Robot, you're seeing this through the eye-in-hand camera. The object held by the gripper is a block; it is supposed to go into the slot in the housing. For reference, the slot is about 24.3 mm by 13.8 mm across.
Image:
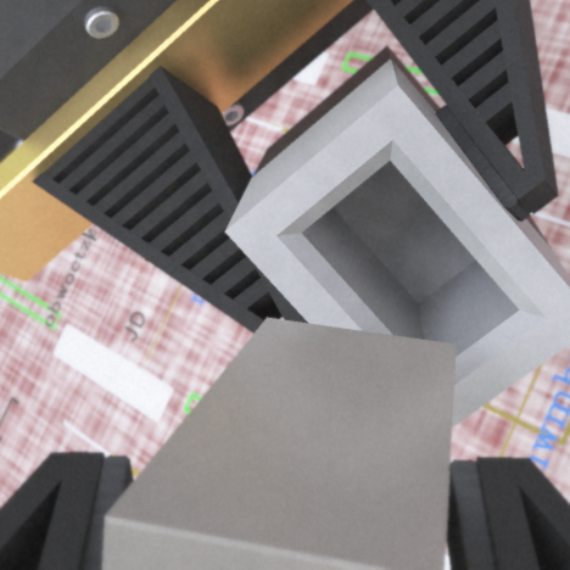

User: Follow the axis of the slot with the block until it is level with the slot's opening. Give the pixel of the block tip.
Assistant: [356, 329]

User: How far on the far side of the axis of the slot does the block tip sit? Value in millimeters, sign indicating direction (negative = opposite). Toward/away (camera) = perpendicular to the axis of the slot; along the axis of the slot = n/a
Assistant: 6.3

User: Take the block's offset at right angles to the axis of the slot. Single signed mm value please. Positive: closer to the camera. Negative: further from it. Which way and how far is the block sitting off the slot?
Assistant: -6.3

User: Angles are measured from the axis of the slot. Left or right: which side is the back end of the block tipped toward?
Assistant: Left

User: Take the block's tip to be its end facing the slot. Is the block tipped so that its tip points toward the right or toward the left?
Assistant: Its tip points toward the right.

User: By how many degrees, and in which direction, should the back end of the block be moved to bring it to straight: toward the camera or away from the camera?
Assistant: 7°, away from the camera

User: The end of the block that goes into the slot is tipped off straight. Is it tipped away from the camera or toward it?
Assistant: away

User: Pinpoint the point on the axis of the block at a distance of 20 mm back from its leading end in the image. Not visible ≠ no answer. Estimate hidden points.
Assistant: [327, 448]

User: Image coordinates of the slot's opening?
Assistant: [411, 277]

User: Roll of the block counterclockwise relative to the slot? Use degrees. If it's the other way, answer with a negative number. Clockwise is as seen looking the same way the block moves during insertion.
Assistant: 44

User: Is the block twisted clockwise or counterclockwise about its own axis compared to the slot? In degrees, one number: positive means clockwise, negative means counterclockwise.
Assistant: -44

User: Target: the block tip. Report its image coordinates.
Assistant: [355, 373]

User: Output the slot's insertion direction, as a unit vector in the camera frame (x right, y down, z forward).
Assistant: [0.08, -0.28, 0.96]

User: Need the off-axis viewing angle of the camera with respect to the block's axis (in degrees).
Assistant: 20

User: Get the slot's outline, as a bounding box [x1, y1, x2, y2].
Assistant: [300, 163, 522, 383]
